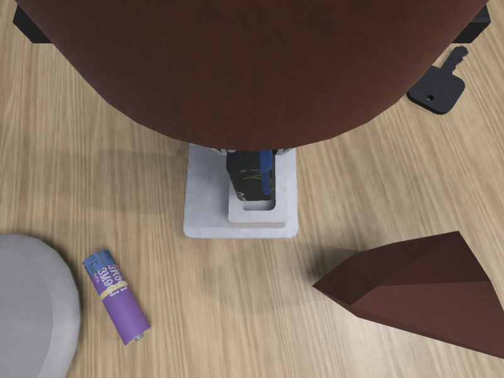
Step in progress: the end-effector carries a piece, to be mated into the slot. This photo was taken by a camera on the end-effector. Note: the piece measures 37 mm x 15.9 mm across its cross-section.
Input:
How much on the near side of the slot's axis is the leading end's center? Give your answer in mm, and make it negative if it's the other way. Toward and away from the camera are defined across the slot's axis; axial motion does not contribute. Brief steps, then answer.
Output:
Leading end at (255, 163), slot at (257, 173)
Gap along the axis ≈ 13.9 mm
Pushed straight in, it lands at (257, 173)
Its miss has a component of 0.1 px to the near side
Scale that way ≈ 1.88 px/mm
Offset = 0.1 / 1.88 = 0.1 mm
Answer: 0.1
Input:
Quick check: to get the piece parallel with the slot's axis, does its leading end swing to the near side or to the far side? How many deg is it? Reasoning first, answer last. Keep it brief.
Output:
Leading end at (255, 163)
10 mm back along its center line: (253, 152)
If it were straight, that would be at (254, 155)
The difference has a component of 2.8 px to the far side
At about 2.19 px/mm, that's 2.8 / 2.19 = 1.3 mm
Its back end leans asin(1.3 / 10) = 7° that way, so its leading end points to the near side
Answer: far side, 7 degrees
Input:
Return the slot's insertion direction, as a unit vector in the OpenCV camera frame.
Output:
[0.09, 0.27, 0.96]
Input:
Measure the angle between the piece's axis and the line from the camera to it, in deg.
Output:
29 degrees
